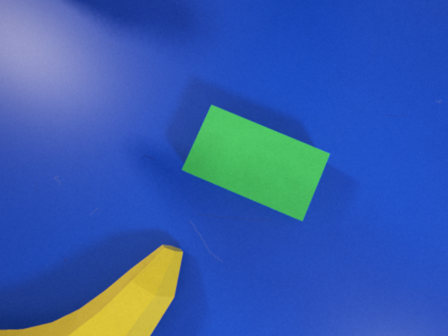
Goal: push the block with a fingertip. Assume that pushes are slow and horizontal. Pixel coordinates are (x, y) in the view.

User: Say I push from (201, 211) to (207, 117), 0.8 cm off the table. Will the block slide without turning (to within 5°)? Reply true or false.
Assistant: false
